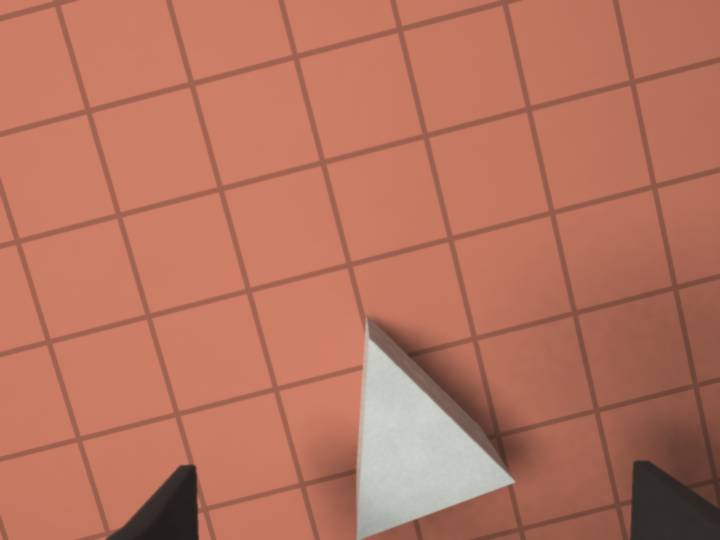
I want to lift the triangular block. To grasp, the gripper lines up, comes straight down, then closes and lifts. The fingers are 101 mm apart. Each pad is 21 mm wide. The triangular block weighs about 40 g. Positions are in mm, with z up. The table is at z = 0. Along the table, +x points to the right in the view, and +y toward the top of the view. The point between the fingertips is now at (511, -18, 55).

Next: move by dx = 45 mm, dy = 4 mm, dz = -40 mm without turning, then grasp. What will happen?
A finger hits the triangular block on the way in.

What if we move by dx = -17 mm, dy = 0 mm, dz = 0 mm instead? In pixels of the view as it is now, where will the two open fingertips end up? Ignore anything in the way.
(122, 508) and (557, 504)

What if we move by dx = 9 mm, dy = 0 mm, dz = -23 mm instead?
(256, 459) and (614, 456)

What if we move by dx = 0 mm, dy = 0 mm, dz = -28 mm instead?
(229, 453) and (576, 450)

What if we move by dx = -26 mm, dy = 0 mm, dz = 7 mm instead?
(68, 527) and (532, 522)

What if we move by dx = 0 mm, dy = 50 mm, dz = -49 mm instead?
(243, 275) and (552, 273)
